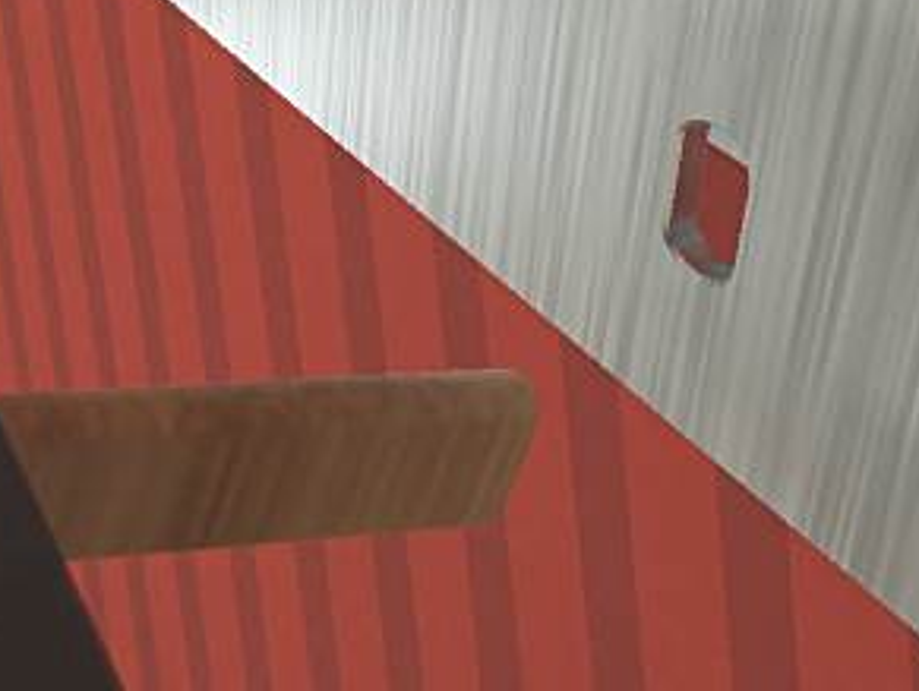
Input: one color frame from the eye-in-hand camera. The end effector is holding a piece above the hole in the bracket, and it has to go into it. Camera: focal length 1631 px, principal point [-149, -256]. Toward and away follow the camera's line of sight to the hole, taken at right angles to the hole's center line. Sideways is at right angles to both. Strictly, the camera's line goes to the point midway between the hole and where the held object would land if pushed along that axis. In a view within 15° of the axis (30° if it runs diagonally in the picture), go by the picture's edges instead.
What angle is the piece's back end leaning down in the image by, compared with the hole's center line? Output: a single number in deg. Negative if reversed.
-14.0

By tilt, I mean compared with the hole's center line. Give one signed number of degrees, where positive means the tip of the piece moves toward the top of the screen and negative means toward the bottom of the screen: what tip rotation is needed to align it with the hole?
14.0

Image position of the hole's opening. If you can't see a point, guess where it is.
[704, 203]

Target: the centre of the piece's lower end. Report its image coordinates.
[496, 447]

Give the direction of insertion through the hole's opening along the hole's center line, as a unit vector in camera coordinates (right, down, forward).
[0.92, -0.19, 0.33]

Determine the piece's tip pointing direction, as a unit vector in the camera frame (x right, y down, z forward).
[0.94, 0.08, 0.32]

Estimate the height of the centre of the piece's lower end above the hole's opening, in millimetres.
20.7

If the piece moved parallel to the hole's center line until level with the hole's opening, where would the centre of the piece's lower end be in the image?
[763, 332]

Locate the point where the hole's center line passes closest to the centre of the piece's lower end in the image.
[440, 305]
